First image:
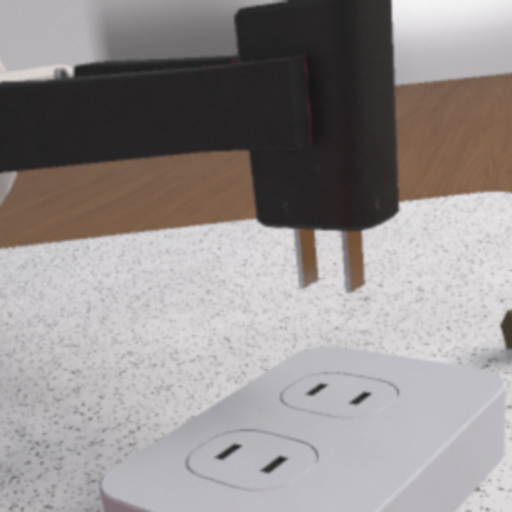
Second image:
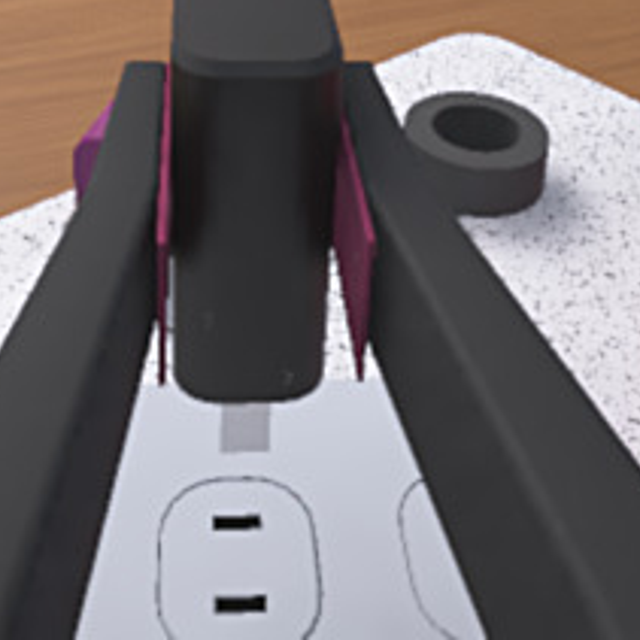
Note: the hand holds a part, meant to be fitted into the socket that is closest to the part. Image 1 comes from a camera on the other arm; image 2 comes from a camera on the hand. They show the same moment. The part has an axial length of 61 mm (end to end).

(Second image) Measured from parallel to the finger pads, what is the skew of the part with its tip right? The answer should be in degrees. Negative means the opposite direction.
0
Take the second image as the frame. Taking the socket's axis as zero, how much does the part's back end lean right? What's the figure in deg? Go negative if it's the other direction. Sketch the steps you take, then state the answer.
Tip at [242, 411]
50 mm back along its center line: [251, 84]
If it were straight, that would be at [251, 83]
The difference has a component of 0.0 px left
At about 8.46 px/mm, that's 0.0 / 8.46 = 0.0 mm
Its back end leans asin(0.0 / 50) = 0° that way
So: 0
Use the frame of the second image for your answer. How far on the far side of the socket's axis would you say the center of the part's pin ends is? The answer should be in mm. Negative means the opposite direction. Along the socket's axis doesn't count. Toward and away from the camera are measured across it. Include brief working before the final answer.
The second image: tip at [242, 411], socket at [238, 562]
The first image: tip at [331, 287], socket at [338, 393]
Let g be the gap along the axis, d the offset away from the second image's camera, and s the offset to the right in the second image
s ≈ 0.0 mm
In the second image it looks 17.3 mm out along the axis: 0.62 g + 0.79 d = 17.3
In the first image it looks 24.9 mm out along the axis: 0.91 g - 0.26 d - 0.34 s = 24.9
Solving: g = 27.5 mm, d = 0.3 mm
So: 0.3
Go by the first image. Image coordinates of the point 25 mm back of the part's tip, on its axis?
[323, 178]
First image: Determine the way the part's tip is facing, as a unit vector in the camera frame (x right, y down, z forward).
[0.13, 0.90, 0.42]
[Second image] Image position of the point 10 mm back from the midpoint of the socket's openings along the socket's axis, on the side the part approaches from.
[239, 510]
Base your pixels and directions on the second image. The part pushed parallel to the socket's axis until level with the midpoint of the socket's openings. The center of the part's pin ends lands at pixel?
[238, 559]
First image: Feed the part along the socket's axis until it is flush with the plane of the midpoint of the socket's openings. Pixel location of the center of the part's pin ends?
[339, 394]
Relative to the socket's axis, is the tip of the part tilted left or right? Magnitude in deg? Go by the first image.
0°
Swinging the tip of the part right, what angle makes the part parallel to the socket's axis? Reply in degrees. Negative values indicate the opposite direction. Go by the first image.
0
